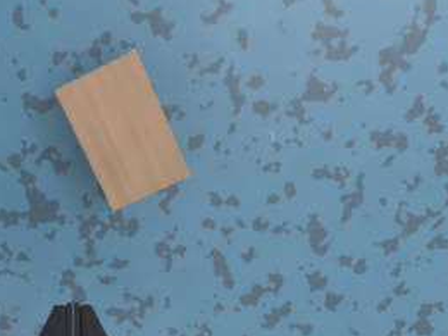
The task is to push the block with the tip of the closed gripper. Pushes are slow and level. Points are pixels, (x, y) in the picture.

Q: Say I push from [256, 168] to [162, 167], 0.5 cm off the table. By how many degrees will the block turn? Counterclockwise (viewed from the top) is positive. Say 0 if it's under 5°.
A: -18

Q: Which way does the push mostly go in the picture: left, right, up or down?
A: left
